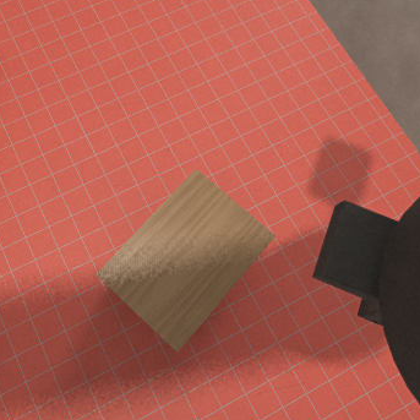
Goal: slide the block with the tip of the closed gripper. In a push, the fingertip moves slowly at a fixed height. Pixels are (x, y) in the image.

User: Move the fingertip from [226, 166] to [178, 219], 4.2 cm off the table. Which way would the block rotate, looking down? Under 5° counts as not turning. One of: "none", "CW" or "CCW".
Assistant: CCW
